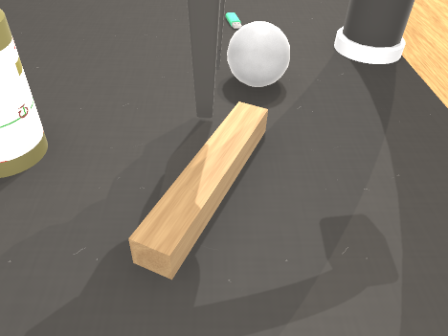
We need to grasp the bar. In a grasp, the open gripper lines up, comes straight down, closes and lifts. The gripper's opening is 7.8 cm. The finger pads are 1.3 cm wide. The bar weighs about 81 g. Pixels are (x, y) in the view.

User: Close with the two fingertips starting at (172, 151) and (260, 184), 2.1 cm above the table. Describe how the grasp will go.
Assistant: It's held firmly, and lifts cleanly.
